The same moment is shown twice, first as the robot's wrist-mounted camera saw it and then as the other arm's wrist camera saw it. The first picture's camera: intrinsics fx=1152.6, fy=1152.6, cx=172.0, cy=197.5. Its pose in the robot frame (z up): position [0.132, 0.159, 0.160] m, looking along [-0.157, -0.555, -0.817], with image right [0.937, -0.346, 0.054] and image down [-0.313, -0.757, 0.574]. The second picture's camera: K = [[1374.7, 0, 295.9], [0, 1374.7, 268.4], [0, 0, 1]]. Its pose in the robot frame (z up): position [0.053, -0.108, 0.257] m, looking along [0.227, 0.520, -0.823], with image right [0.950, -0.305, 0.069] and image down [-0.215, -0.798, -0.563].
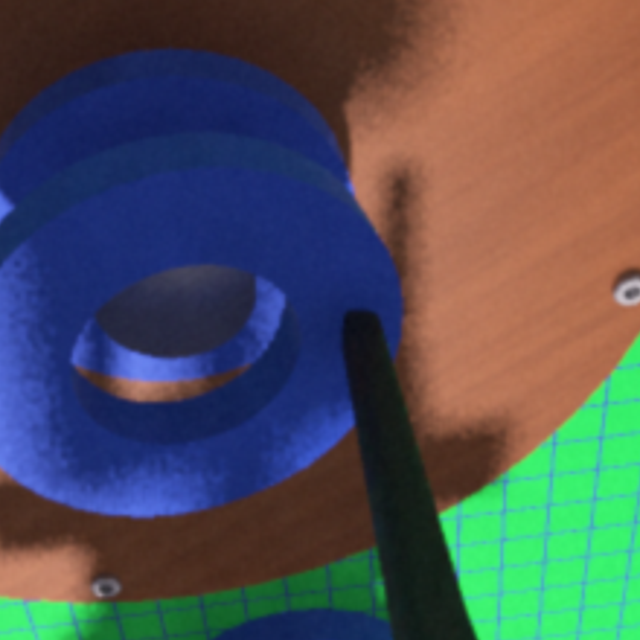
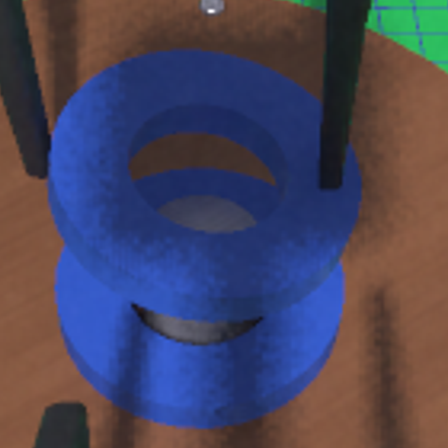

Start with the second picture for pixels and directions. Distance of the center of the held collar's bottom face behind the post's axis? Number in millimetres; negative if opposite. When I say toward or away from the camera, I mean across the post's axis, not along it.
5
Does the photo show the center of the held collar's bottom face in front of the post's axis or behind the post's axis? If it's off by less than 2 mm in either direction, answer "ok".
behind
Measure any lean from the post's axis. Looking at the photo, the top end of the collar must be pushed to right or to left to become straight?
left
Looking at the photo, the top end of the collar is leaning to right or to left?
right
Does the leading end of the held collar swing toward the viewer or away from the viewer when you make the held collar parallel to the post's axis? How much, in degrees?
1 degree away
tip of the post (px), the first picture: (173, 297)
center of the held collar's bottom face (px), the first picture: (174, 318)
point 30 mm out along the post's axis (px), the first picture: (186, 443)
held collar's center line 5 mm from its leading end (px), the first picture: (181, 341)
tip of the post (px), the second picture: (201, 244)
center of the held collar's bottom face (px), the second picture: (202, 193)
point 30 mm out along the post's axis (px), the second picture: (203, 152)
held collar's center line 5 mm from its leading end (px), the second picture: (206, 178)
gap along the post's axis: 11 mm
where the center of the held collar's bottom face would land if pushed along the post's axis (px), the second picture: (201, 224)
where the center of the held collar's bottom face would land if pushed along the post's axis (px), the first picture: (170, 272)
